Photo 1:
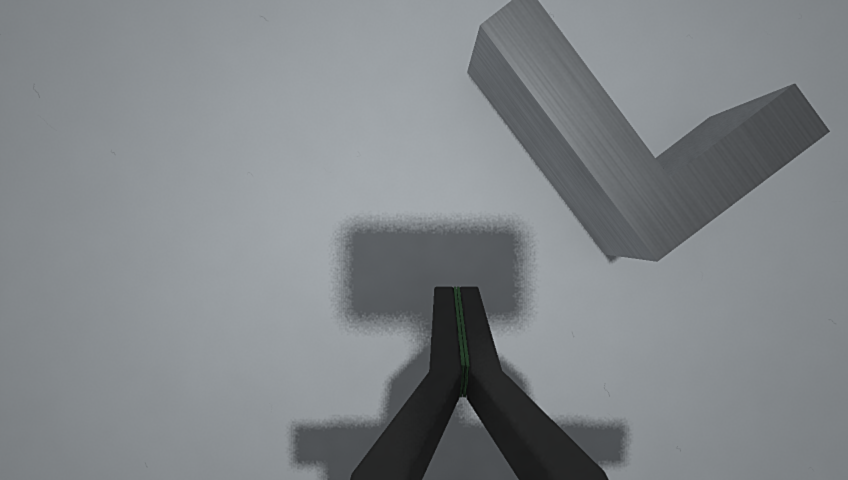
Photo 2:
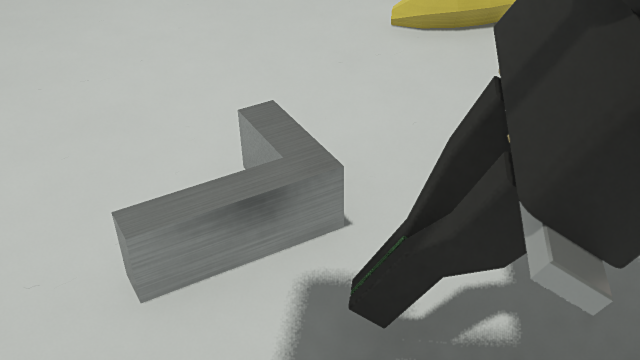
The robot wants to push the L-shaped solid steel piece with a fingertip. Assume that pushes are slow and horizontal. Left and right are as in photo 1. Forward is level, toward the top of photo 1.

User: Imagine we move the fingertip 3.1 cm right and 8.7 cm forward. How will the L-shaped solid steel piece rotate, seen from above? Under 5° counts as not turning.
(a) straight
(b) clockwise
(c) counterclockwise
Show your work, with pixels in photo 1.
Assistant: The push goes from (455, 302) to (555, 27).
In photo 1, it goes mostly up.
The center of mass is at (618, 148).
The push's line passes left of the center of mass.
Pushing up, left of the center of mass, turns it clockwise.
Answer: b

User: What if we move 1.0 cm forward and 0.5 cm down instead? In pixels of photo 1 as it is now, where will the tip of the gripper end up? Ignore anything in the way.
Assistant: (453, 270)
